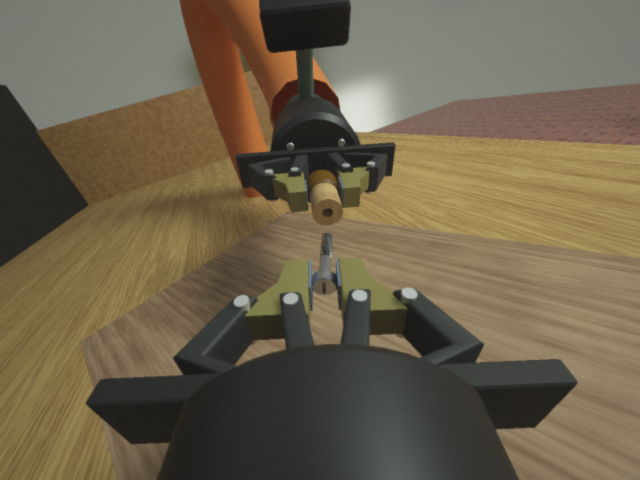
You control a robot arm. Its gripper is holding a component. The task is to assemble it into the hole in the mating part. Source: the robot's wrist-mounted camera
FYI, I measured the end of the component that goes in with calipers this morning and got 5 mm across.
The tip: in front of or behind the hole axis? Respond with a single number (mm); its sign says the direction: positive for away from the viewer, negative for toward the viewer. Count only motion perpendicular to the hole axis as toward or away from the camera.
-2.8

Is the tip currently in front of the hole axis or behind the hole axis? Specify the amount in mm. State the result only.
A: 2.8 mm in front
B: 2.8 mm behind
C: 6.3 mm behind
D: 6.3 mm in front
A

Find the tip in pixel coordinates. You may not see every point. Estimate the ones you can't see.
(327, 236)

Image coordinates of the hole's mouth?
(327, 212)

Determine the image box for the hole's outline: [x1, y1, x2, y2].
[322, 208, 332, 217]

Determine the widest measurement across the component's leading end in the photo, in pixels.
11

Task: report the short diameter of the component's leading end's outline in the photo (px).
8

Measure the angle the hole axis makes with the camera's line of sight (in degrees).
32.2

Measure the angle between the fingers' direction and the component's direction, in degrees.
6.6

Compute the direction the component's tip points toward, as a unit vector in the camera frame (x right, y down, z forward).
[0.06, -0.64, 0.76]

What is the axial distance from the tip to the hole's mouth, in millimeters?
23.3

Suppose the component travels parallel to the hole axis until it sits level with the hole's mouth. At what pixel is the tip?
(321, 209)

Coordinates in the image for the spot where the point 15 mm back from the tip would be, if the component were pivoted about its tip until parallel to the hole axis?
(331, 258)
